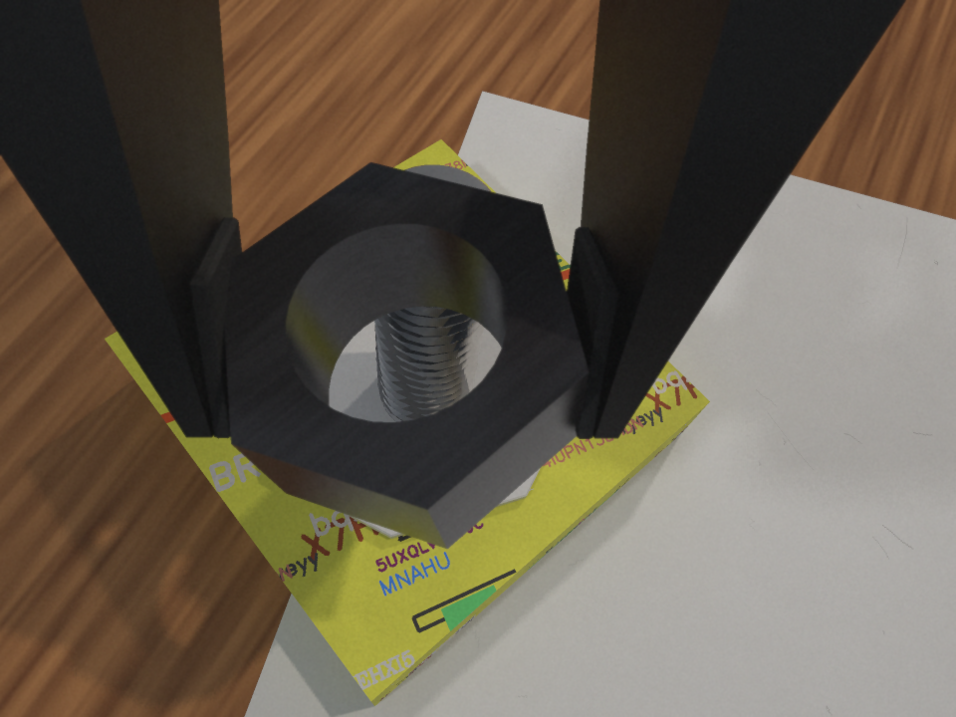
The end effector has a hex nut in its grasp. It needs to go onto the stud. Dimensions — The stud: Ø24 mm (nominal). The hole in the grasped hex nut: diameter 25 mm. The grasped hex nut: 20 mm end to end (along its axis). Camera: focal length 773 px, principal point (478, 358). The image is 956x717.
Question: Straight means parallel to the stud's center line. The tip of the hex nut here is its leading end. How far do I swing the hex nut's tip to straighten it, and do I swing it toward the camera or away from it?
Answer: 2°, toward the camera

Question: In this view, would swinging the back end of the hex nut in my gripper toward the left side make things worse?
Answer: Yes

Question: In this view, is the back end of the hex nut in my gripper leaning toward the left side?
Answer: Yes

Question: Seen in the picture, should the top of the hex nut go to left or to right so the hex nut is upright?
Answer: right

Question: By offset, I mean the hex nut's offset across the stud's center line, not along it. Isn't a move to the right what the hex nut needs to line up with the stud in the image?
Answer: Yes

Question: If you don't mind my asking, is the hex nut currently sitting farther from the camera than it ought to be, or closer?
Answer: closer

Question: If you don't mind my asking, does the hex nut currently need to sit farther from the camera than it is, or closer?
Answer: farther

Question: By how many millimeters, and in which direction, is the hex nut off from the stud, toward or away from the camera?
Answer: 38 mm toward the camera
